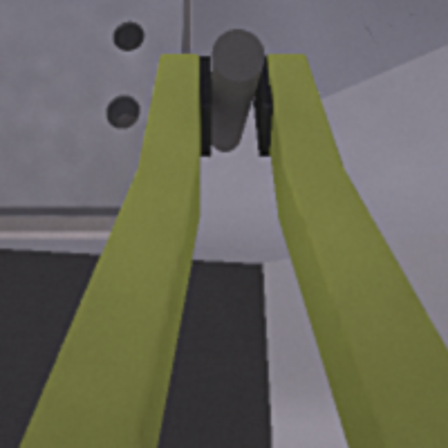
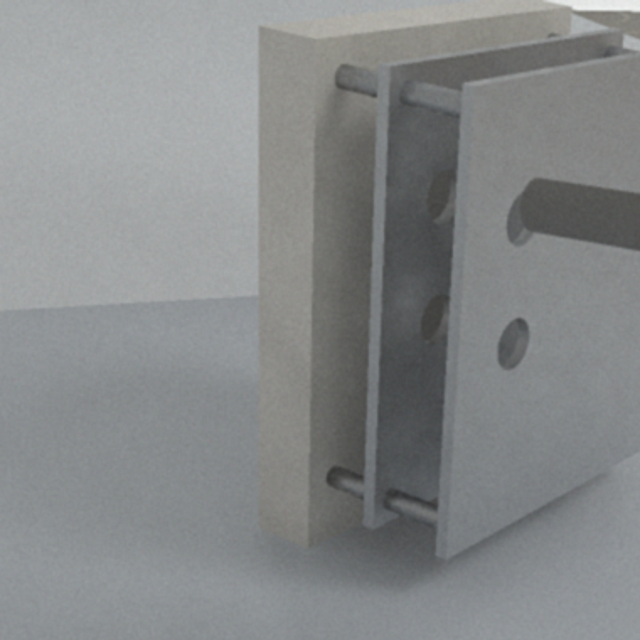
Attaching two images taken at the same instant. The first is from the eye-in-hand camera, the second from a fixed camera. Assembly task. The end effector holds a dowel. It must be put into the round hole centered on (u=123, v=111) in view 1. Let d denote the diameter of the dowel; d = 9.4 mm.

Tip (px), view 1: (224, 134)
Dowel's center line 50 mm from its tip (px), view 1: (232, 91)
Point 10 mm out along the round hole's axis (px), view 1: (119, 102)
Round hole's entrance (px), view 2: (523, 218)
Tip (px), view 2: (535, 204)
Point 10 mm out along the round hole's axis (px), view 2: (564, 230)
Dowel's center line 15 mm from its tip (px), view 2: (608, 217)
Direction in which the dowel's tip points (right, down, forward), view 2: [-0.84, -0.23, 0.50]
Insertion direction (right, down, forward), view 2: [-0.83, -0.31, 0.46]
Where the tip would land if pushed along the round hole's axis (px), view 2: (423, 174)
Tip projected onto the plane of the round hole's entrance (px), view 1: (222, 156)
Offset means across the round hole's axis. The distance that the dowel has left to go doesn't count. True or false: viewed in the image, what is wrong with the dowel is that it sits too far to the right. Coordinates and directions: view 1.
True
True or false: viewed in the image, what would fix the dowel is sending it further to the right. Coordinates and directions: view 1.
False
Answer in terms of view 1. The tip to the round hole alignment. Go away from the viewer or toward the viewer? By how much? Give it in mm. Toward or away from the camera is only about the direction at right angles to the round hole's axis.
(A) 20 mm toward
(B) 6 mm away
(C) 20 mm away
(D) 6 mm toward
C
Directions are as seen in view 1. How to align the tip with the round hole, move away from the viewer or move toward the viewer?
Away
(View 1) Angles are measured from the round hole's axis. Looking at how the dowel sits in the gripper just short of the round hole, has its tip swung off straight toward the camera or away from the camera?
Its tip has swung 5° away from the camera.
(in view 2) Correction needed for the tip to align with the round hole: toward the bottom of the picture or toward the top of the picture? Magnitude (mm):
Down, 3 mm
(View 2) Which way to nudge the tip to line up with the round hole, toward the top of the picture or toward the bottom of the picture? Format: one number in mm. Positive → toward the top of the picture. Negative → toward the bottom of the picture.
-3
